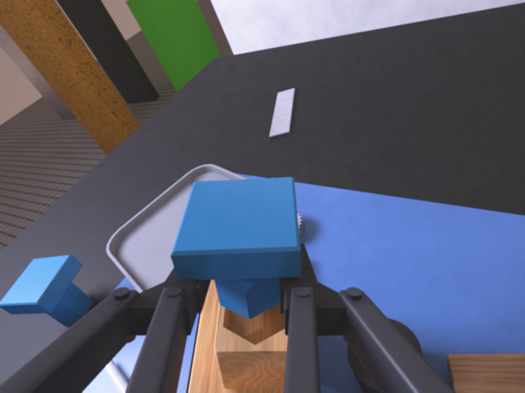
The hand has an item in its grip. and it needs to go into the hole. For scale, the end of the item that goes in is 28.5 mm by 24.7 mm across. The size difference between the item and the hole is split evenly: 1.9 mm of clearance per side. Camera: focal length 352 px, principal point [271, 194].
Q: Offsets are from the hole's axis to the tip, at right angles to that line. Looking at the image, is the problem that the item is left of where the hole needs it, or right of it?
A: It's left of it.
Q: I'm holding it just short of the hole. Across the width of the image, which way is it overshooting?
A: To the left.
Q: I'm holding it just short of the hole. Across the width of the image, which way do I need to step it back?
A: To the right.
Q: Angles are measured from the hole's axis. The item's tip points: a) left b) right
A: b
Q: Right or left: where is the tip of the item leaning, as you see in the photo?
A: right
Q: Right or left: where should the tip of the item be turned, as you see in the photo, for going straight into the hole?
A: left
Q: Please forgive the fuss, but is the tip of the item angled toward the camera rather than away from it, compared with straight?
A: Yes
